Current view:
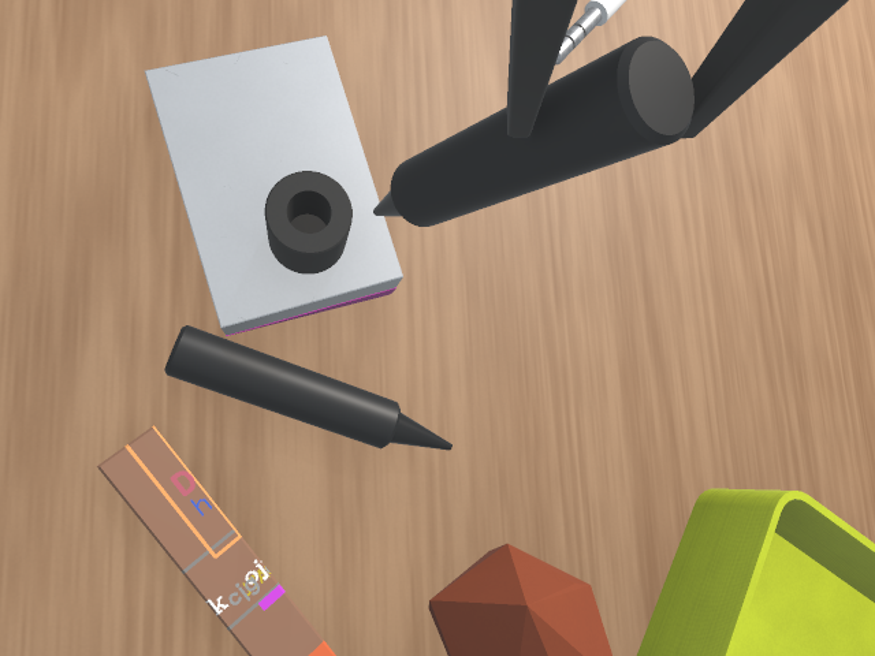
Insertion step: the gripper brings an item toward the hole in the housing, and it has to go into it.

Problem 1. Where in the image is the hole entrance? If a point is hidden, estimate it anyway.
(309, 211)
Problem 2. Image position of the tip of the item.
(377, 211)
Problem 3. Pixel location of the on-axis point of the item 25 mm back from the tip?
(433, 187)
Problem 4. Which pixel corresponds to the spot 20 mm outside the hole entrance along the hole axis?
(311, 183)
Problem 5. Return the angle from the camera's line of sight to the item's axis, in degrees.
29
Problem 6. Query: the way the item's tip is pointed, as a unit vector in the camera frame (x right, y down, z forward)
[-0.52, 0.05, 0.85]
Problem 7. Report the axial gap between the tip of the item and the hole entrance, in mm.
11
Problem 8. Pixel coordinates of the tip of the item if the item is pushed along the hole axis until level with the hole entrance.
(371, 225)
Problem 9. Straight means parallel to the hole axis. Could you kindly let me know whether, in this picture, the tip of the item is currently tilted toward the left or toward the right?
The tip is tilted toward the left.
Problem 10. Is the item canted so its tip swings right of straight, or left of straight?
Left
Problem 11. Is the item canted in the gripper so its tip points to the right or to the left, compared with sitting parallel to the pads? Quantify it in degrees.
30° left
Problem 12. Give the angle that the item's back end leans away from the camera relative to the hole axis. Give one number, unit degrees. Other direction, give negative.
0
